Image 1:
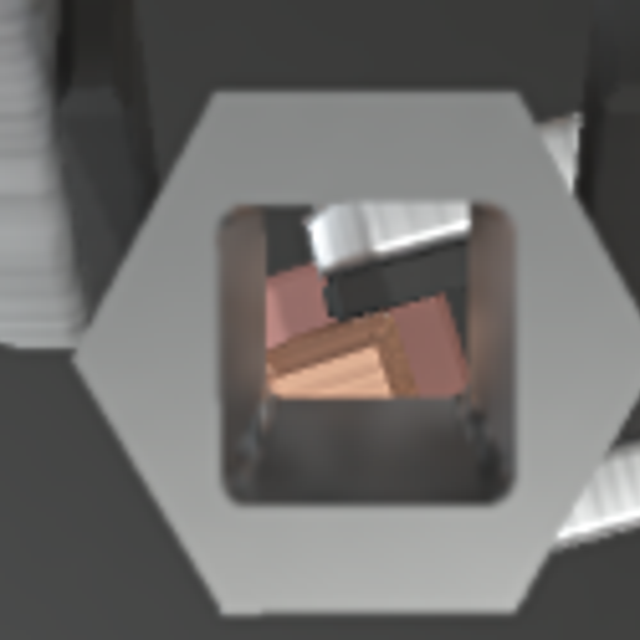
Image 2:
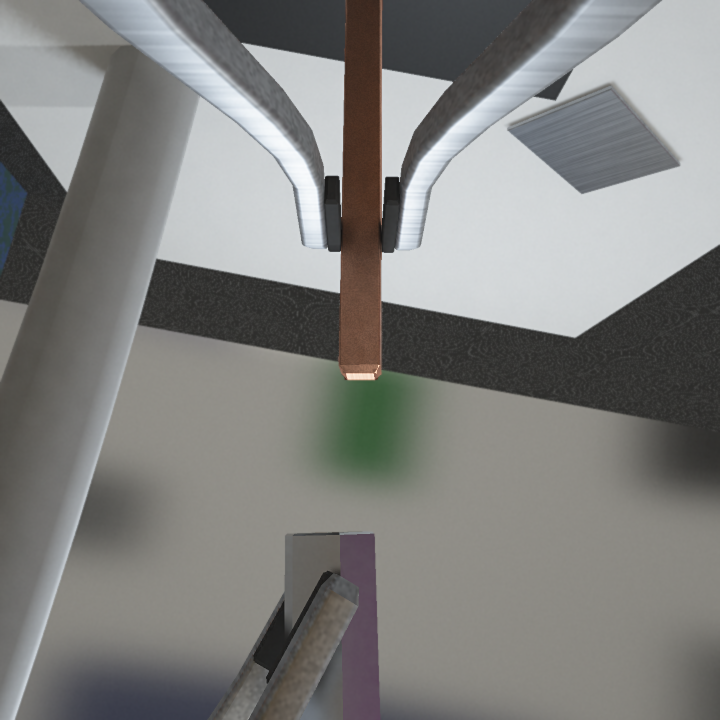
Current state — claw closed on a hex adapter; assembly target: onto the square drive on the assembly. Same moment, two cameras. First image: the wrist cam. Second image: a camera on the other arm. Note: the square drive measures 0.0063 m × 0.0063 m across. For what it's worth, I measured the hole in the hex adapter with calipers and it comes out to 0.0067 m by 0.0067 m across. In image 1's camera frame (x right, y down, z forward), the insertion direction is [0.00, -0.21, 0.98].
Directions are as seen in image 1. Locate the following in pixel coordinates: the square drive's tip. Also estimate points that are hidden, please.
(342, 412)

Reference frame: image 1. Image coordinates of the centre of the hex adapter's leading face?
(367, 293)

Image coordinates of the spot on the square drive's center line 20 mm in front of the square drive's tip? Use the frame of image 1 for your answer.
(338, 432)

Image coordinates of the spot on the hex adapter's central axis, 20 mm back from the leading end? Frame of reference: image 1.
(367, 322)

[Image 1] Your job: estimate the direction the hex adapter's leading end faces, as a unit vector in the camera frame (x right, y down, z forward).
[0.00, -0.25, 0.97]

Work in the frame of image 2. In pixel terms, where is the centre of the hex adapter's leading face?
(328, 532)

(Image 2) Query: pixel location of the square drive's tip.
(360, 376)

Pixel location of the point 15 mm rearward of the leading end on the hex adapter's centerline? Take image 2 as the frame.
(330, 646)

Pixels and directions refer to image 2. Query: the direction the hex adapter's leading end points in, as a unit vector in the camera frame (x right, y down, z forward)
[-0.03, -0.97, 0.25]

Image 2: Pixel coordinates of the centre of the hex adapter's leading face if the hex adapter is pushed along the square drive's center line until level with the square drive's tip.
(332, 372)

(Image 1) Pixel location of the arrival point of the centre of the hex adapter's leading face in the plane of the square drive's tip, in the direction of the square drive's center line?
(367, 294)

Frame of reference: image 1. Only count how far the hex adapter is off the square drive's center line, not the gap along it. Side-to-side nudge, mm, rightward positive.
-1.0 mm

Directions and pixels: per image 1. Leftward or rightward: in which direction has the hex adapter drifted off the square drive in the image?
Rightward

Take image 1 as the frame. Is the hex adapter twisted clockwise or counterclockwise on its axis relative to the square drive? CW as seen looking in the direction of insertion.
Clockwise

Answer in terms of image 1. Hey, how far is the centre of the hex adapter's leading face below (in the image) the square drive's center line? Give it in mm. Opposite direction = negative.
-4.7

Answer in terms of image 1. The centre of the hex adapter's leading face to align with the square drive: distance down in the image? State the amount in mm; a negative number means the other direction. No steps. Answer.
4.7

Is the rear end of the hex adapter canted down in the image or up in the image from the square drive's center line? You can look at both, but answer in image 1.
Down

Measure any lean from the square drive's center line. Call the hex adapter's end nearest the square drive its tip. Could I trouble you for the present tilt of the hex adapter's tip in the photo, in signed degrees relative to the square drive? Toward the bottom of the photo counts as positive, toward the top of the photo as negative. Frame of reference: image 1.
-2°

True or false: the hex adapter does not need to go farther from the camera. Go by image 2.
False

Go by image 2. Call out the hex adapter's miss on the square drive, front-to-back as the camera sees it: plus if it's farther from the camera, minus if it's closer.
-2.1 mm
